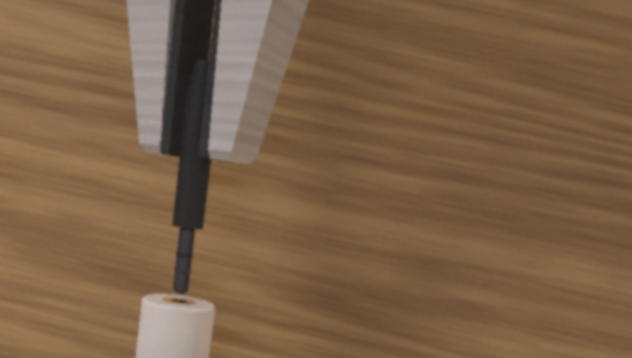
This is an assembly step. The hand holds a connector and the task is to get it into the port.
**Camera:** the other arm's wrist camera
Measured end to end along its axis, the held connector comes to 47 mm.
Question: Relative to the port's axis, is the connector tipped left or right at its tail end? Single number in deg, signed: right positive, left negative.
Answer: -1

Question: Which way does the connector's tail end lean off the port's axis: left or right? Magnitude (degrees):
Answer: 1° left

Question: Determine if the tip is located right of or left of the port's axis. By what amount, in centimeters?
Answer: 0.0 cm

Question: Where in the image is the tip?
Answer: (180, 292)

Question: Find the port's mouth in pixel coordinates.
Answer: (178, 301)

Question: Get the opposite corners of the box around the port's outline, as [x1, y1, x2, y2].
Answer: [170, 299, 187, 303]

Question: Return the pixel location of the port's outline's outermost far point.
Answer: (179, 299)

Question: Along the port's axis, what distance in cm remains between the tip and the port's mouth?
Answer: 0.2 cm

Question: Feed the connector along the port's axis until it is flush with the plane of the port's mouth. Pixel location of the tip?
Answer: (179, 301)

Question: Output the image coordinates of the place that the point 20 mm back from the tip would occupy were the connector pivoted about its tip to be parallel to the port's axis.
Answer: (191, 198)
